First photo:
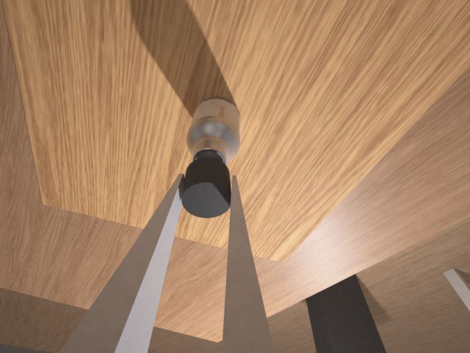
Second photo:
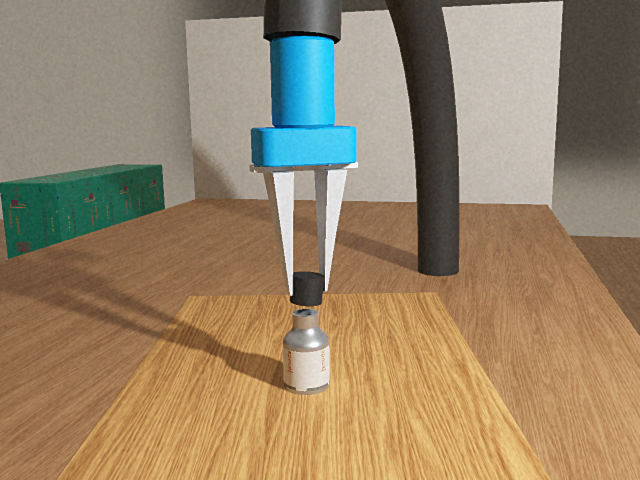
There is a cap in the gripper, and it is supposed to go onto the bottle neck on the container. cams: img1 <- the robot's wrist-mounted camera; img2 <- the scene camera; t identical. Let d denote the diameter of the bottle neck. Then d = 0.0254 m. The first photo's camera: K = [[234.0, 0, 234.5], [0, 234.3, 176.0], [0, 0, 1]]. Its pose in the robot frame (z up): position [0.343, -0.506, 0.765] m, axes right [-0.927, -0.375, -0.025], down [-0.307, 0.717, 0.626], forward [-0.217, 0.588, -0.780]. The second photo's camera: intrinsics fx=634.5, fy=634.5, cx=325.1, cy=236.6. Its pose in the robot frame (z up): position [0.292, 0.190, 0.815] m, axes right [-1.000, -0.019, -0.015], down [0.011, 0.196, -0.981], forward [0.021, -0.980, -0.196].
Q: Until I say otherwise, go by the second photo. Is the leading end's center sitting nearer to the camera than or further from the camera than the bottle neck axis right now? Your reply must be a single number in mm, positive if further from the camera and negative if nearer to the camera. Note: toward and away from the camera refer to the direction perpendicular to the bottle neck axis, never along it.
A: -3
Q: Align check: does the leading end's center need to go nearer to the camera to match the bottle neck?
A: No
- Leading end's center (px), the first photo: [207, 175]
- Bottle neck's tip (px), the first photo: [209, 162]
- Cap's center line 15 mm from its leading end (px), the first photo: [207, 189]
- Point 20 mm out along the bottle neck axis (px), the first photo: [206, 179]
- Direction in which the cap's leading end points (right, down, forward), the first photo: [-0.07, -0.63, 0.77]
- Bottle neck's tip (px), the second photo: [305, 312]
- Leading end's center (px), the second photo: [305, 301]
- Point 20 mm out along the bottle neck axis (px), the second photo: [304, 292]
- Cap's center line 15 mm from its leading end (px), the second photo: [306, 286]
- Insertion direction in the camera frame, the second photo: [0.02, 0.98, 0.20]
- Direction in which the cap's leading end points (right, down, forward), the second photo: [-0.08, 0.98, 0.17]
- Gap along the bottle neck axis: 11 mm
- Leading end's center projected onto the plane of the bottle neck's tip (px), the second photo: [306, 313]
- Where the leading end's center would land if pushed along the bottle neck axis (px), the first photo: [209, 165]
